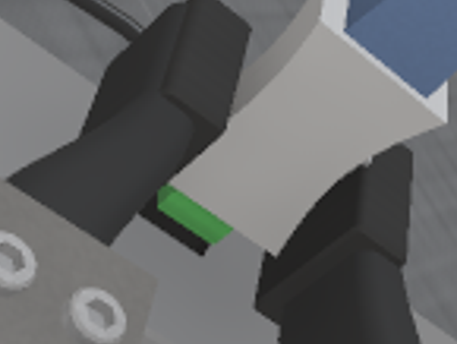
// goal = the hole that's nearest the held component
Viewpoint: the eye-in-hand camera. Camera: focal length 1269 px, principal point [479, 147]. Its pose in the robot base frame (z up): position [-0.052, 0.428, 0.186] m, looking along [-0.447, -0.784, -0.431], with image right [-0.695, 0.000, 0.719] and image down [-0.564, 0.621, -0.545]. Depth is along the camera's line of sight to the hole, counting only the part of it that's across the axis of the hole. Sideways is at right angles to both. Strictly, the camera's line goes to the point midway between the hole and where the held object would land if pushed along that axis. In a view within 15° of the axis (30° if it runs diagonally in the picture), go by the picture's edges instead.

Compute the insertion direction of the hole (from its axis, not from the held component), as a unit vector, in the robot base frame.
[0.00, 0.00, -1.00]
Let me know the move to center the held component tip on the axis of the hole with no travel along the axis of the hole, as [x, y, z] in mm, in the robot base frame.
[-0.3, -1.9, 0.0]
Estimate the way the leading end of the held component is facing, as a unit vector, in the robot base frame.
[0.00, 0.00, -1.00]
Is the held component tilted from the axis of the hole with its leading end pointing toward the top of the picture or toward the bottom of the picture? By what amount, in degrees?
0 degrees
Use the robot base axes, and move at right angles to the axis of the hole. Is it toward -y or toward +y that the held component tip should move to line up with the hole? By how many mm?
-y, 2 mm
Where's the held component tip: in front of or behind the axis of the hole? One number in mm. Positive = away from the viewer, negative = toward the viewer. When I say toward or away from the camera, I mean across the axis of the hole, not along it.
-2
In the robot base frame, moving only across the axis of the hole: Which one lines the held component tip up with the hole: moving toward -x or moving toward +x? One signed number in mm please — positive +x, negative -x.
0
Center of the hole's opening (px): [176, 216]
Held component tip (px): [189, 211]
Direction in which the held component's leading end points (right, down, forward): [-0.72, 0.55, 0.43]
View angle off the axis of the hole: 52 degrees
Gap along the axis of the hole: 3 mm
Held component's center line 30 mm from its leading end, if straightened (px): [364, 63]
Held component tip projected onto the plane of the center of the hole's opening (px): [171, 226]
